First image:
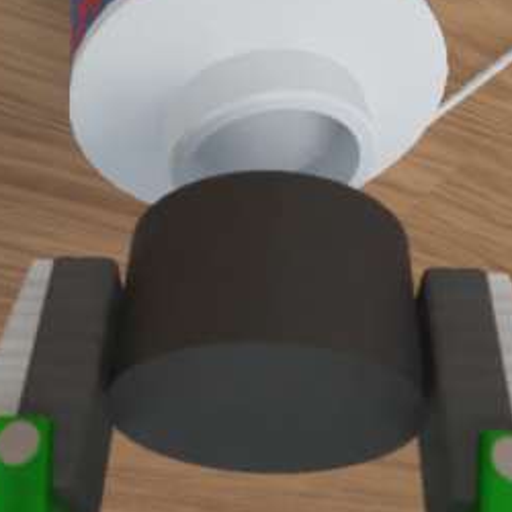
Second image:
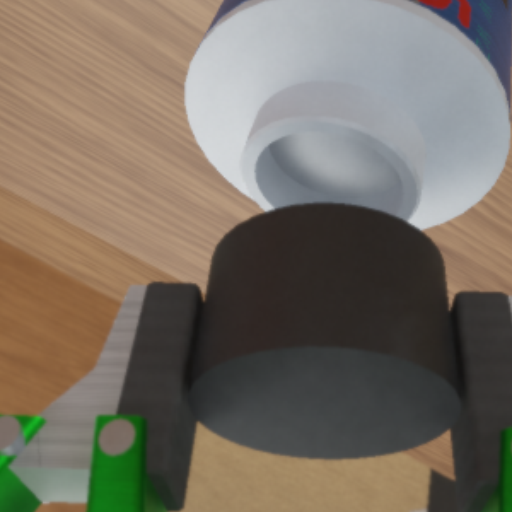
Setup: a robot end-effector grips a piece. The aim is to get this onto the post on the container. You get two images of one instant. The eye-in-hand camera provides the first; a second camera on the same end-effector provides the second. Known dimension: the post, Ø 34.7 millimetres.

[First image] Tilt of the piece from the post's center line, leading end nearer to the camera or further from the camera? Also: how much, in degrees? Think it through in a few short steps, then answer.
If it were straight, the piece would be seen about 58° from end-on
It's seen about 57° from end-on
Its tail end leans 58 - 57 = 1° nearer to the camera, so its leading end points further from the camera
So: further, 1 deg
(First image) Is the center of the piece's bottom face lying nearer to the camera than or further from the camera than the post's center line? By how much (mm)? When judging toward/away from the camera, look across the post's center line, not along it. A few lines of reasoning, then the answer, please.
The first image: leading end at (270, 254), post at (274, 168)
The second image: leading end at (327, 274), post at (328, 186)
Let g be the gap along the axis, d the offset away from the first image's camera, and s the offset to the right in the first image
s ≈ -3.1 mm
In the first image it looks 12.1 mm out along the axis: 0.79 g + 0.62 d + 0.01 s = 12.1
In the second image it looks 14.7 mm out along the axis: 0.77 g - 0.62 d + 0.17 s = 14.7
Solving: g = 17.5 mm, d = -2.8 mm
So: nearer, 2.8 mm
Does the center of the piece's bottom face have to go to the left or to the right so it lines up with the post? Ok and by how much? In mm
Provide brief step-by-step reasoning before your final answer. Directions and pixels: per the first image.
Leading end at (270, 254), post at (274, 168)
Gap along the axis ≈ 17.6 mm
Pushed straight on, it lands at (253, 161)
Its miss has a component of 19.1 px to the left
Scale that way ≈ 6.21 px/mm
Offset = 19.1 / 6.21 = 3.1 mm
So: right, 3.1 mm
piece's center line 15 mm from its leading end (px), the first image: (267, 352)
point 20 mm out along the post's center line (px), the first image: (295, 275)
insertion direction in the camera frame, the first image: [-0.14, -0.72, 0.68]
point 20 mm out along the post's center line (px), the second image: (305, 275)
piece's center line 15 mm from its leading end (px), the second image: (325, 356)
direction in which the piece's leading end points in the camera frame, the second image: [0.03, -0.73, 0.69]
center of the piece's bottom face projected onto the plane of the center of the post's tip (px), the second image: (345, 197)
